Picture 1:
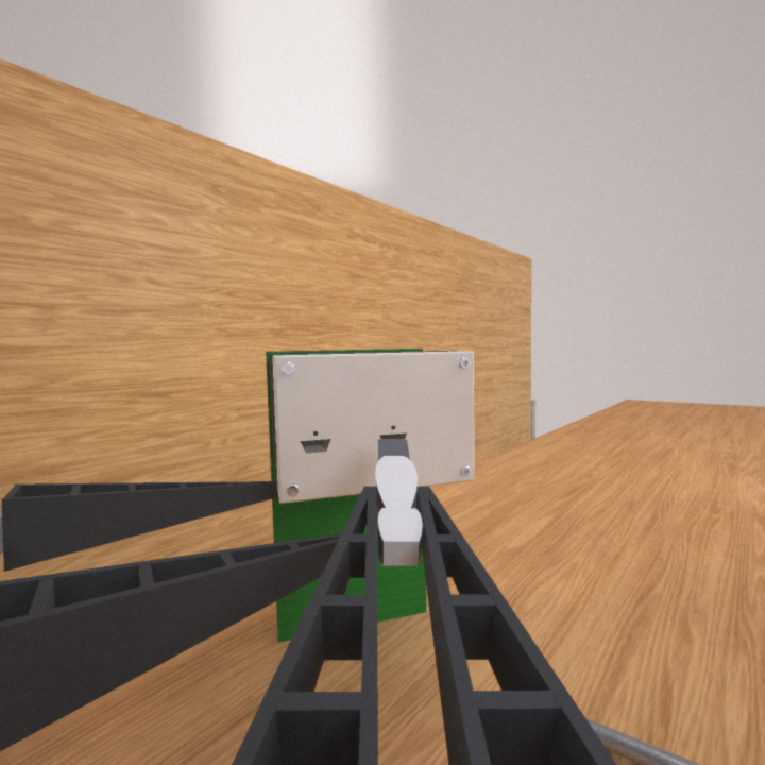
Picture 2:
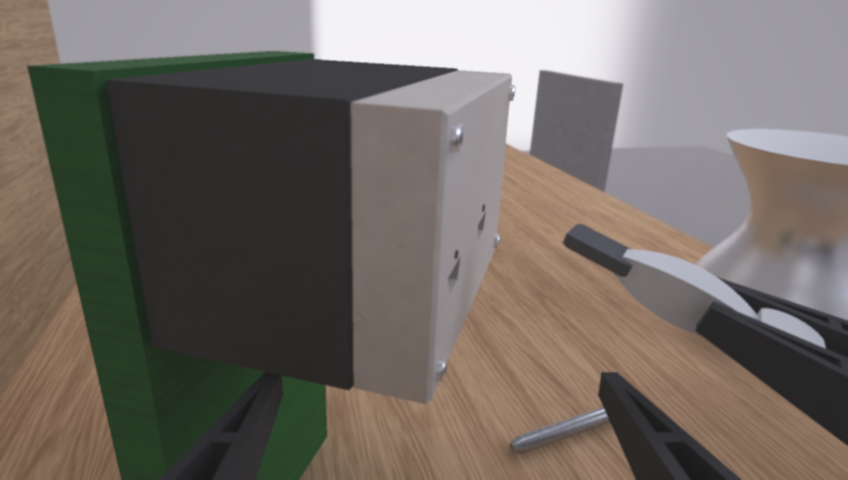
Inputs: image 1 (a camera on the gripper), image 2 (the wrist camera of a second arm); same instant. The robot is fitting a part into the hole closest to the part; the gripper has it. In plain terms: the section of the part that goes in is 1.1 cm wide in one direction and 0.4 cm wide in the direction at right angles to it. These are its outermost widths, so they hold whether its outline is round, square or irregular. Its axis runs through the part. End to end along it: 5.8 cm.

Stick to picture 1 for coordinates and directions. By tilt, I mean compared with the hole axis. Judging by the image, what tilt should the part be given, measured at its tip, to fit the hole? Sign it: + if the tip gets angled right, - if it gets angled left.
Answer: -14°
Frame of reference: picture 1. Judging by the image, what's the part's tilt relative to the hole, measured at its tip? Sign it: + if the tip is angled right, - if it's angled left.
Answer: 14°
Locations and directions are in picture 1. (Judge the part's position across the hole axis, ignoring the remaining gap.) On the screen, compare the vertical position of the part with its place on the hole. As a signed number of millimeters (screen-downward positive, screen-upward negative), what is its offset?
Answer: -3.9 mm
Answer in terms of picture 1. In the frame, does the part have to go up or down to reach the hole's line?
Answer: It has to go down in the frame.
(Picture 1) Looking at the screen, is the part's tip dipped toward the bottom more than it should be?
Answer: No
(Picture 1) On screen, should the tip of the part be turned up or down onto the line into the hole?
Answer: down
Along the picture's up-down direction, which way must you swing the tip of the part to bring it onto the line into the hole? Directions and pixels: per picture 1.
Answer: Downward
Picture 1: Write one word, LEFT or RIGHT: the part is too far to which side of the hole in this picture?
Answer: LEFT
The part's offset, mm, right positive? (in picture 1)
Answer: -7.9 mm
